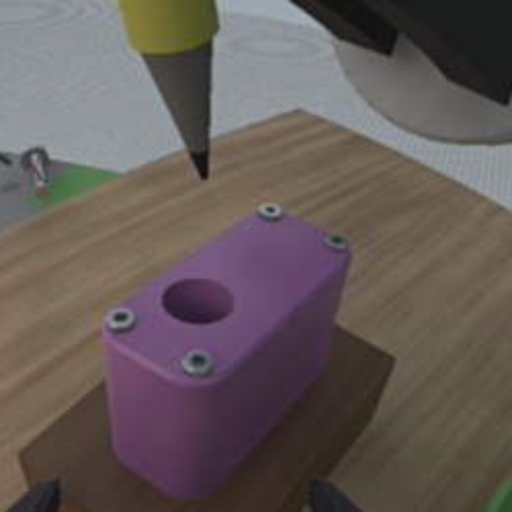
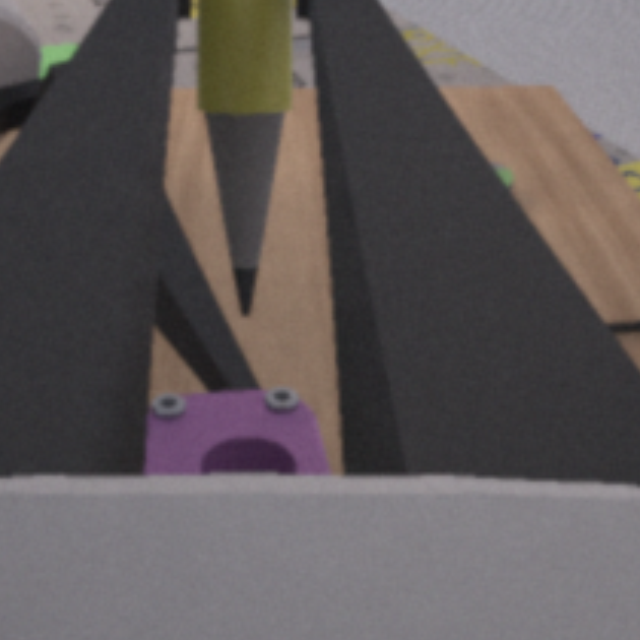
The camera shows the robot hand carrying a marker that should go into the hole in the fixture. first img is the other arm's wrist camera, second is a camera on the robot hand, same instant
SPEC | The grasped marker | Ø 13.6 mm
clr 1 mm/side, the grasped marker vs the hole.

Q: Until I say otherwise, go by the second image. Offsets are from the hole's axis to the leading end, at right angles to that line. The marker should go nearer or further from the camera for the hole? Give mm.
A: Nearer, 0.8 mm.
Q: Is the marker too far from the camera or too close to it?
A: Too far from the camera, by 0.8 mm.
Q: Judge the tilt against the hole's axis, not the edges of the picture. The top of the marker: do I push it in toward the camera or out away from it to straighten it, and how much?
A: In toward the camera, 16.8 degrees
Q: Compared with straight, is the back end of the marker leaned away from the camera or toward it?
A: Away from the camera
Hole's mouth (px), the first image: (198,300)
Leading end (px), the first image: (204,178)
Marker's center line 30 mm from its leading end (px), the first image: (174,34)
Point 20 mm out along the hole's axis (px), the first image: (203,221)
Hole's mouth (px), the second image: (248,467)
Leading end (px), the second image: (245,315)
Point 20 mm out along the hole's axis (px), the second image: (248,372)
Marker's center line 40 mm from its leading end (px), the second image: (244,42)
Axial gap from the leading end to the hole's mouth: 30.0 mm
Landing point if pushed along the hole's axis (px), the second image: (245,464)
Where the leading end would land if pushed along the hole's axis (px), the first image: (197,302)
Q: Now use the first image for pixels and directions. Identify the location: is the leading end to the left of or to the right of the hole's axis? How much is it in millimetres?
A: Left, 0.2 mm
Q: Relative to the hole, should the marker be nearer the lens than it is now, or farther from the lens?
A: Farther
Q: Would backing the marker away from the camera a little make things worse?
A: No
